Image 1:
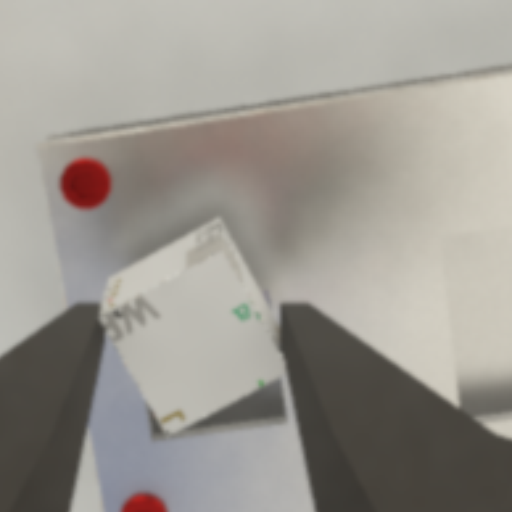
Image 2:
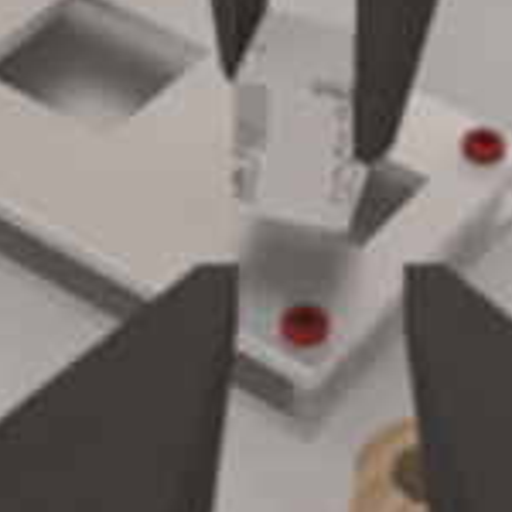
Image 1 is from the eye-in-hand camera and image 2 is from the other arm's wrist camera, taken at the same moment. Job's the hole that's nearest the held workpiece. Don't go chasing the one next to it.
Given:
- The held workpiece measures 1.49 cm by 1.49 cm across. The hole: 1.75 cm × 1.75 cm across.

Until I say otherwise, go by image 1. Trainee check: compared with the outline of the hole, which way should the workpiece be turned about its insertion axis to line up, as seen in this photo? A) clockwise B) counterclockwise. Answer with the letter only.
A
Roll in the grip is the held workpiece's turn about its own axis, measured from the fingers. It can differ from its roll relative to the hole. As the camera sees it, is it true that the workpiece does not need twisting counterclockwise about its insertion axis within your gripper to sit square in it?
Yes
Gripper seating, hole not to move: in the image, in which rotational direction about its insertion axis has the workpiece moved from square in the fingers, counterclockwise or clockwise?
Counterclockwise
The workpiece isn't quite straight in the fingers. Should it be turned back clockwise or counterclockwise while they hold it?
It should be turned back clockwise, 29 degrees.
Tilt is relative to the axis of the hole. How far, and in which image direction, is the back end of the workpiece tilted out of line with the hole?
2° to the right
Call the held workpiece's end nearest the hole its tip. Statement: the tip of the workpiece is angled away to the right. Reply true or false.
false
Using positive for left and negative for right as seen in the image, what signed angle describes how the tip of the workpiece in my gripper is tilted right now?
2°
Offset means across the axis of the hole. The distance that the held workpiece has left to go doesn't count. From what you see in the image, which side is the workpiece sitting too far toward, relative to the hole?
The left
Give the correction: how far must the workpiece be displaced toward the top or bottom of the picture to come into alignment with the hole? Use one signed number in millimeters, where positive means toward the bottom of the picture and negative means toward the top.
+10.0 mm
